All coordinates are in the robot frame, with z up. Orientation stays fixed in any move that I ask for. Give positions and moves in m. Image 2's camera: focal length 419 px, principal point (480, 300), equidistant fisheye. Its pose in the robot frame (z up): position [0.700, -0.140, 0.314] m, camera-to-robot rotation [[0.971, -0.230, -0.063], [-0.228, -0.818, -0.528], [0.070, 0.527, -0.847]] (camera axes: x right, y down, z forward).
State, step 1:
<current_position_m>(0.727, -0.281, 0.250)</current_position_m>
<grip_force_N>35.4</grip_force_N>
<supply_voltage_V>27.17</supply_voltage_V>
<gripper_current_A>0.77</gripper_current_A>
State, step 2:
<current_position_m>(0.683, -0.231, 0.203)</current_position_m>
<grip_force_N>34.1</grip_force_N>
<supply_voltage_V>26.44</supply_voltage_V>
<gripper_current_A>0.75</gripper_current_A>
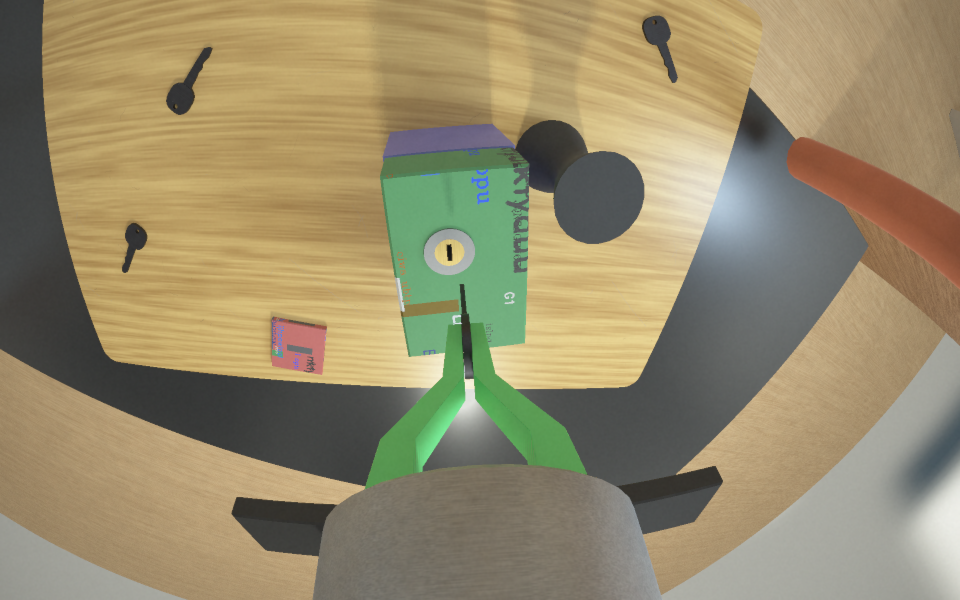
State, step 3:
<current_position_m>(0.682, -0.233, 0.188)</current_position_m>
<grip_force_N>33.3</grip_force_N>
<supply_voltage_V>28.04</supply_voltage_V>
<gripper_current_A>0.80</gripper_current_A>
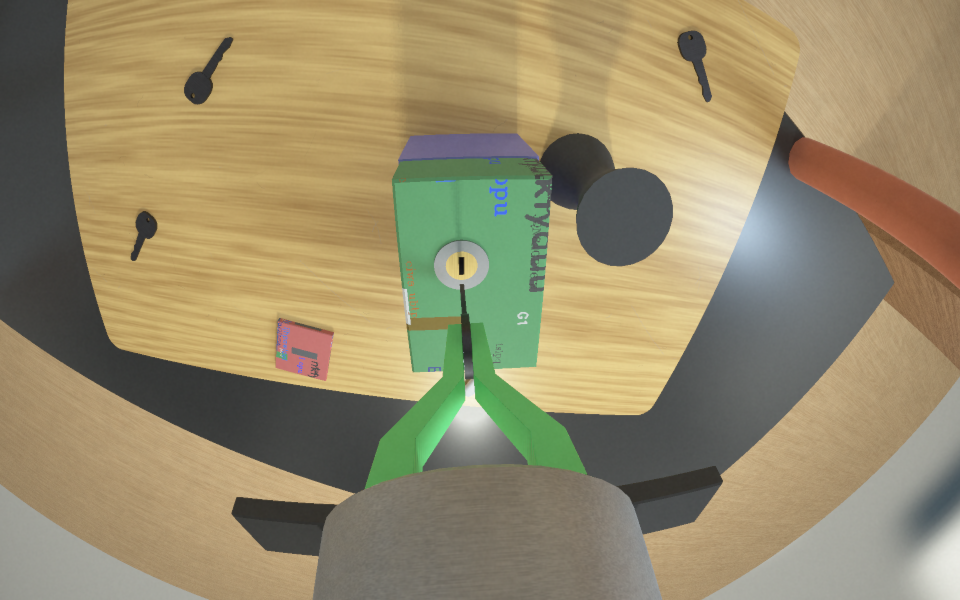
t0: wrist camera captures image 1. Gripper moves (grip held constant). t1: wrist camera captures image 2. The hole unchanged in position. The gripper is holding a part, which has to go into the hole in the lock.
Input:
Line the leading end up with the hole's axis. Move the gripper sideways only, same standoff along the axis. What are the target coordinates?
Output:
(0.684, -0.225, 0.188)
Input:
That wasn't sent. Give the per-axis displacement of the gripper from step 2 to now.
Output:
(-0.001, -0.002, -0.015)
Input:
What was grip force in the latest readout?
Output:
33.3 N
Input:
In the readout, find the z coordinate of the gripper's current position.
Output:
0.188 m
